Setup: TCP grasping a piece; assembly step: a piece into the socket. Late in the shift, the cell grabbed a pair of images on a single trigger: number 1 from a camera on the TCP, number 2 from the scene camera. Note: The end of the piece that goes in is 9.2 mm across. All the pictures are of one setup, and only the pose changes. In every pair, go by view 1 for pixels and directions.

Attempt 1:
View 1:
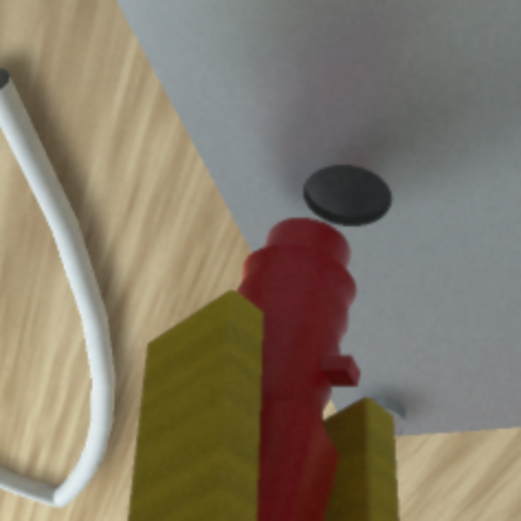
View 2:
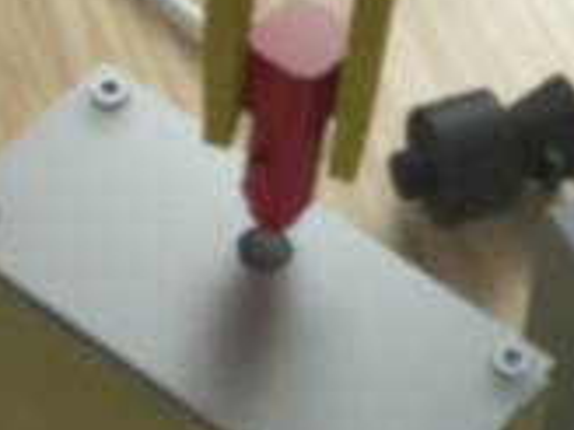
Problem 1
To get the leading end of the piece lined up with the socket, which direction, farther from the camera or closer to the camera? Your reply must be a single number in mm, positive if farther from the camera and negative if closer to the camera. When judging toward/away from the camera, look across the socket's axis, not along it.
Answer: -3
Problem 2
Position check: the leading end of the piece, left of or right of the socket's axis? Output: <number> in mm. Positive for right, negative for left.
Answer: -3
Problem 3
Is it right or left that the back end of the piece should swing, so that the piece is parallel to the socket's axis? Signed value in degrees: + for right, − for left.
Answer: 4

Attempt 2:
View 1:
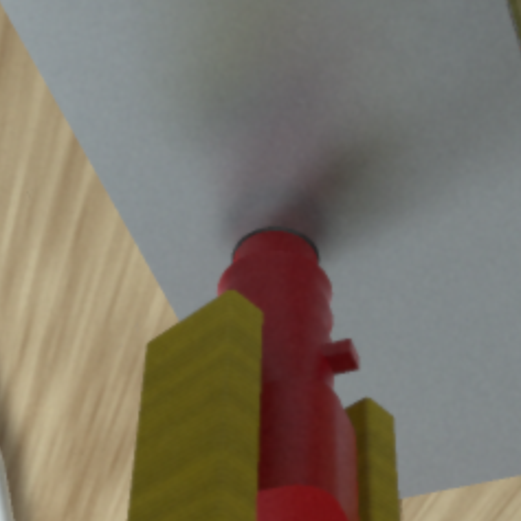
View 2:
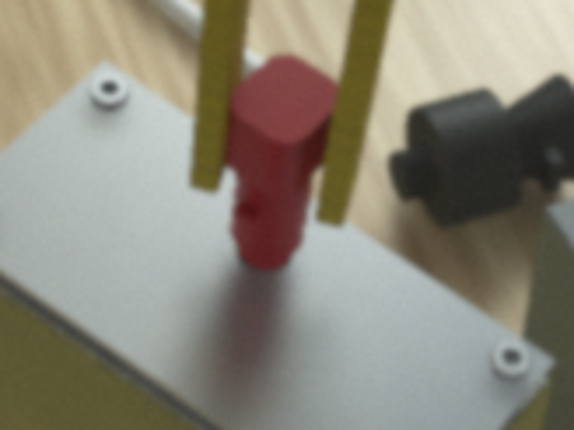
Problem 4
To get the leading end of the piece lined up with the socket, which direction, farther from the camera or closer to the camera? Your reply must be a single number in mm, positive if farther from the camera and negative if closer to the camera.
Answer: 0
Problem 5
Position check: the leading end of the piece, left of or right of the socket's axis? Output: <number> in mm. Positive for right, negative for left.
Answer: 0
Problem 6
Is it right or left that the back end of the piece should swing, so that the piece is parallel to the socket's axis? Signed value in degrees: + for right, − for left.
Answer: 0

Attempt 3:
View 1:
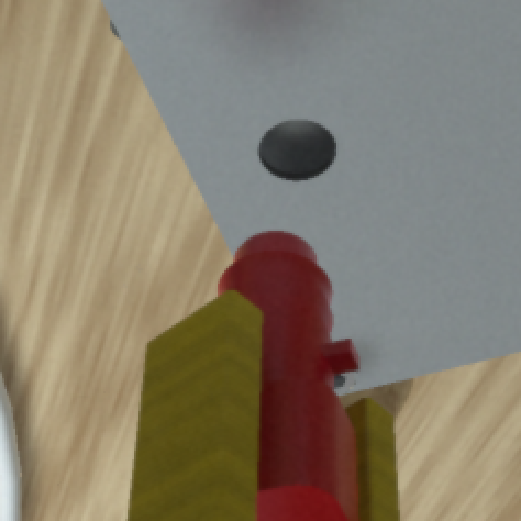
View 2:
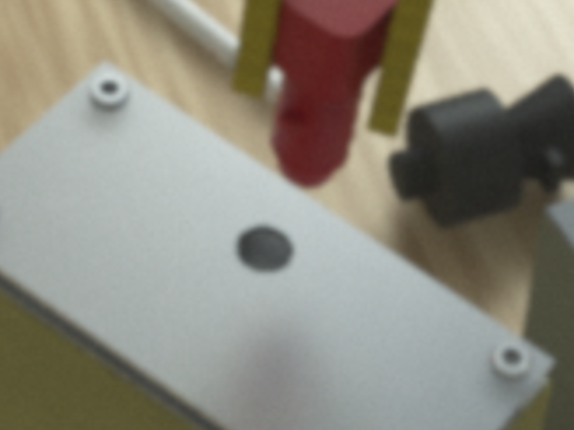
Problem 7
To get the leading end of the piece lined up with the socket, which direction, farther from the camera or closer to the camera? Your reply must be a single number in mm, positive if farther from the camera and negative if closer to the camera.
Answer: 3
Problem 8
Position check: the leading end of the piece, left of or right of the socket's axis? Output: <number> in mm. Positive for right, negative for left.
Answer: -3
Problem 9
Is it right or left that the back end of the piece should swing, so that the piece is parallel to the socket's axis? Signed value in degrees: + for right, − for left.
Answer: 2

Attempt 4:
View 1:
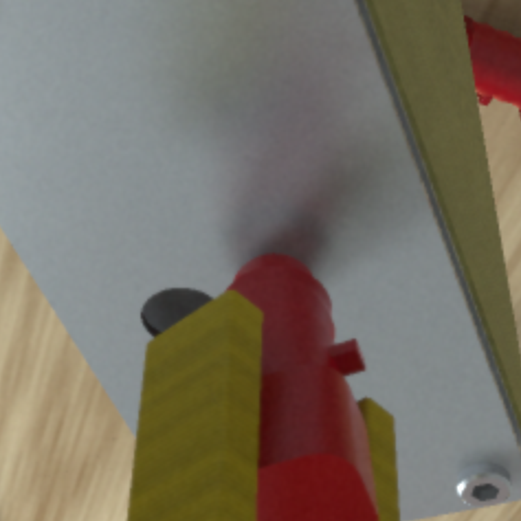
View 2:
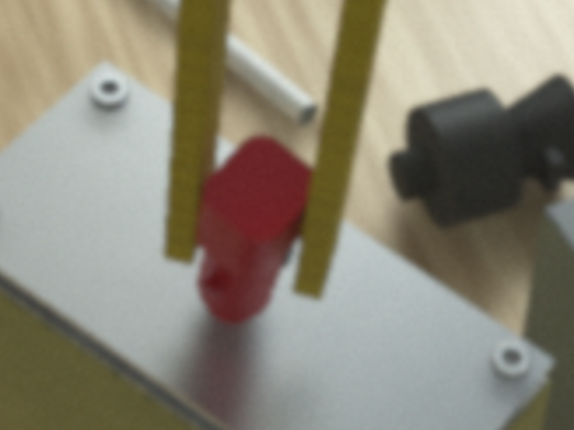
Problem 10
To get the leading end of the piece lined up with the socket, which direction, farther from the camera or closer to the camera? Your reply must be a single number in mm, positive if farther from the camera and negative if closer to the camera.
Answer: 7
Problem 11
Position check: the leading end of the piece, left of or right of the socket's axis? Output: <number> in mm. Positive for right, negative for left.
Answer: 10
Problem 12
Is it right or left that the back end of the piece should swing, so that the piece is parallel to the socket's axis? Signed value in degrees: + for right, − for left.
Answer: -2

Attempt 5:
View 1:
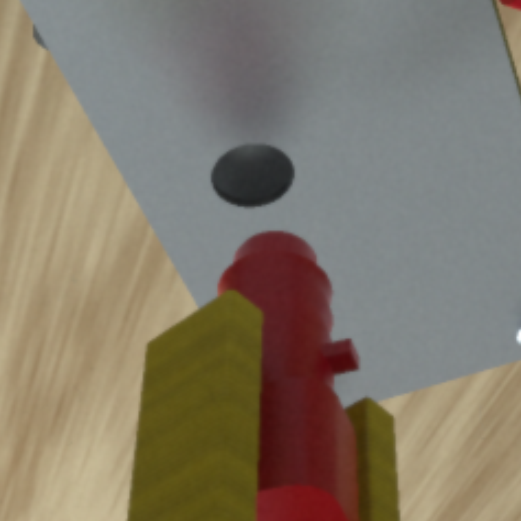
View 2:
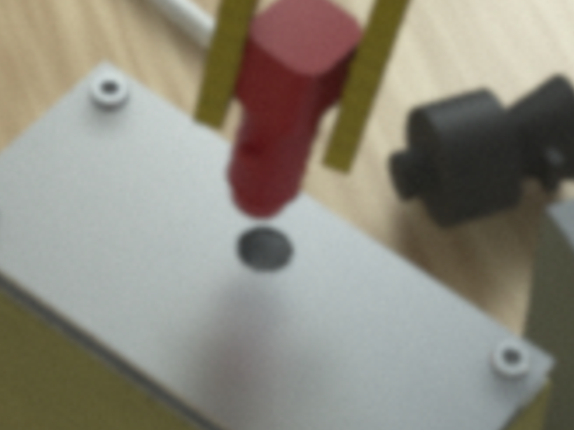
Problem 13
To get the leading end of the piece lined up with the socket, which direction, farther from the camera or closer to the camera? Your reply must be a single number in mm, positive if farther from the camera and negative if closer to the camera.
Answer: -2
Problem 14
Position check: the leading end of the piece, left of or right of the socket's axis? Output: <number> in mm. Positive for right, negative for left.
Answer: 1
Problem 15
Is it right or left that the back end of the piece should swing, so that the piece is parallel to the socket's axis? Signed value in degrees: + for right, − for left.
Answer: 6

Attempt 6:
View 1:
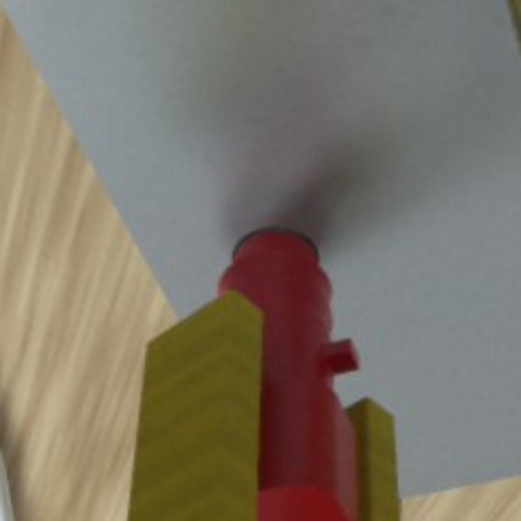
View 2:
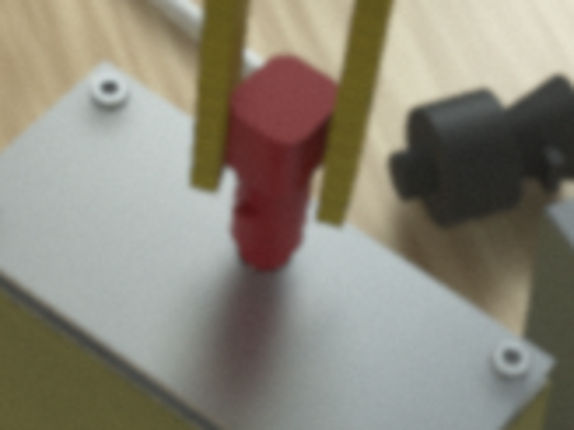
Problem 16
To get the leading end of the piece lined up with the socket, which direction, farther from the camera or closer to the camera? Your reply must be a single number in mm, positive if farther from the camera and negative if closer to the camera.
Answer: 0
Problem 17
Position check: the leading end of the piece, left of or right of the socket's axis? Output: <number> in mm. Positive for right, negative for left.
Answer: 0
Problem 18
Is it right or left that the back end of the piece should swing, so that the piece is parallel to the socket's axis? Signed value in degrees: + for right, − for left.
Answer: 0
